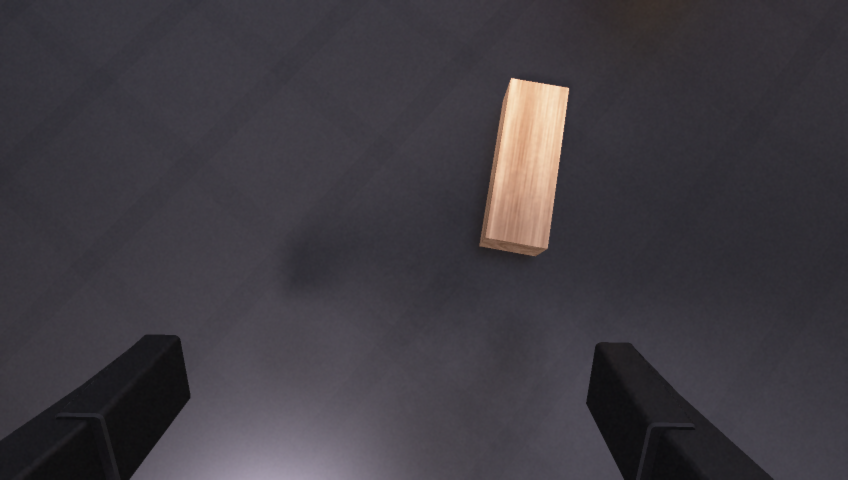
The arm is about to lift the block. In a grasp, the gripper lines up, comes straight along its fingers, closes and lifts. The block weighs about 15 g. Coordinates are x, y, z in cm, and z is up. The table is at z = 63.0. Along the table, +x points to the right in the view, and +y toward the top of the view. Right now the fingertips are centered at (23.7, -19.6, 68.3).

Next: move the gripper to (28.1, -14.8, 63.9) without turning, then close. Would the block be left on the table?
No.

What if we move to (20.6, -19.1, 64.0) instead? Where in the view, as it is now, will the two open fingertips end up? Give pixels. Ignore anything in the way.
(161, 341) and (457, 346)

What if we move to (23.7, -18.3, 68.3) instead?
(191, 315) and (586, 322)

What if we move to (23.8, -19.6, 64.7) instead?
(241, 358) and (552, 363)

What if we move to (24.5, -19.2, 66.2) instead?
(246, 346) and (589, 351)

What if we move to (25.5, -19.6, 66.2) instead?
(278, 361) and (622, 367)
